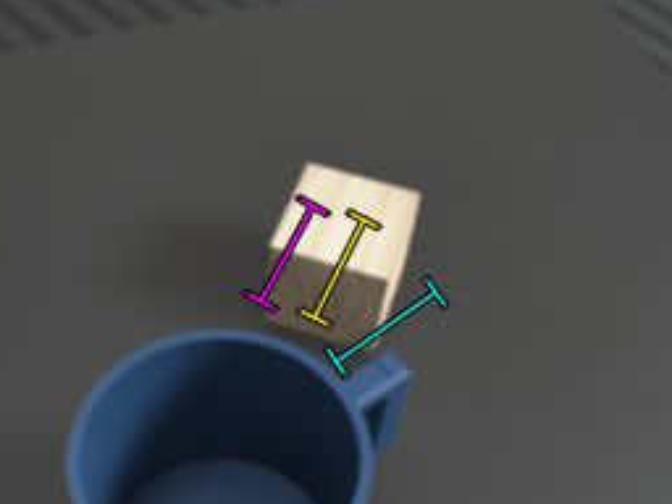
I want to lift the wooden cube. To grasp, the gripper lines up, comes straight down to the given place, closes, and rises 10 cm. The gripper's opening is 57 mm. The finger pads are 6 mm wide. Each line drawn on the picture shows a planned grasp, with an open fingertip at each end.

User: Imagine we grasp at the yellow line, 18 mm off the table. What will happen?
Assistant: It's held firmly, and lifts cleanly.
